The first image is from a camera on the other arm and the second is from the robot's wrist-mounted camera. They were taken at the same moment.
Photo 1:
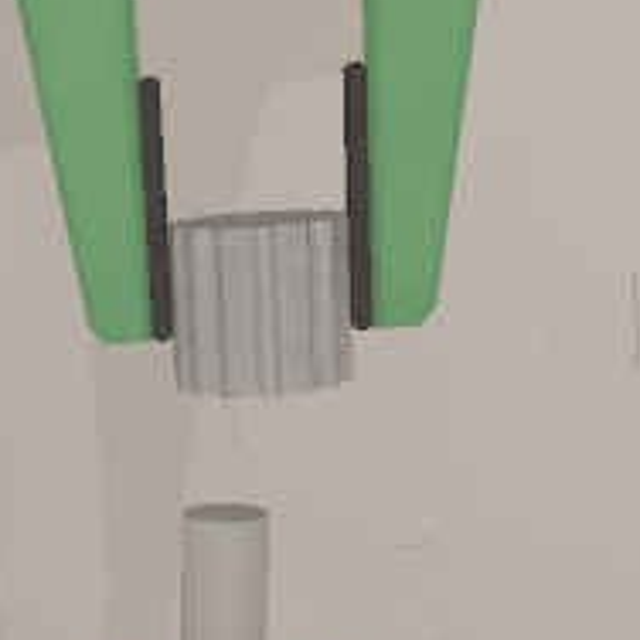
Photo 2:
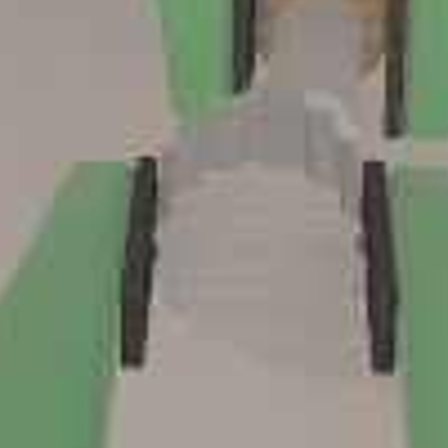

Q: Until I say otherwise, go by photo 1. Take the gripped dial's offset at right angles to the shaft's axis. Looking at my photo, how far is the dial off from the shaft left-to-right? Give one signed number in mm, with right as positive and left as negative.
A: +3.1 mm

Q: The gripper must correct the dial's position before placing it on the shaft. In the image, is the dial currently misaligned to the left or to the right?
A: To the right

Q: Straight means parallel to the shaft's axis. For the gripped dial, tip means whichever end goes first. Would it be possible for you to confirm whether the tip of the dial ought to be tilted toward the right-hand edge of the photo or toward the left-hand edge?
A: It ought to be tilted toward the left-hand edge.

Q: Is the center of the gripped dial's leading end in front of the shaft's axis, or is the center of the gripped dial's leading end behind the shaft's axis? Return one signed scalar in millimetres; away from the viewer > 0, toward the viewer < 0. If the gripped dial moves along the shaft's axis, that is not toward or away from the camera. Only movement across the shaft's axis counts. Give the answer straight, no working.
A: -2.1

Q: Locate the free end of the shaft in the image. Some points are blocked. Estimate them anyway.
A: (225, 512)

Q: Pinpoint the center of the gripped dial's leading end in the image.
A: (263, 381)

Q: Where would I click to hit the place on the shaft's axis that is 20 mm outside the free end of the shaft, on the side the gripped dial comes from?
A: (230, 289)

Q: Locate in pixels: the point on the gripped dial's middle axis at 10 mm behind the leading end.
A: (259, 265)

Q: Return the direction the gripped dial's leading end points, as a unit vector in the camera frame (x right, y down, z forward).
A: [0.07, 0.94, 0.33]

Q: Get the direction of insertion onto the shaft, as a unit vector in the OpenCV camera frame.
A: [0.00, 0.95, 0.30]

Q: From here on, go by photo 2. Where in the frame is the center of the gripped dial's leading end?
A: (259, 177)

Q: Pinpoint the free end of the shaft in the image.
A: (307, 134)

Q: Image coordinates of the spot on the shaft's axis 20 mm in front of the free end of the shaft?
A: (293, 251)

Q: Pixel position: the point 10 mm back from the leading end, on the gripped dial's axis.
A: (258, 235)

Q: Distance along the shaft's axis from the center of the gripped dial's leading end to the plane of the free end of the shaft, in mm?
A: 12.3 mm

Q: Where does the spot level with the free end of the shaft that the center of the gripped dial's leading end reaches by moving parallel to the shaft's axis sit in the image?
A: (270, 109)

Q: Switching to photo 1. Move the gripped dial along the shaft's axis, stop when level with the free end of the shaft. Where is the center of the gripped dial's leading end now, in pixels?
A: (260, 518)
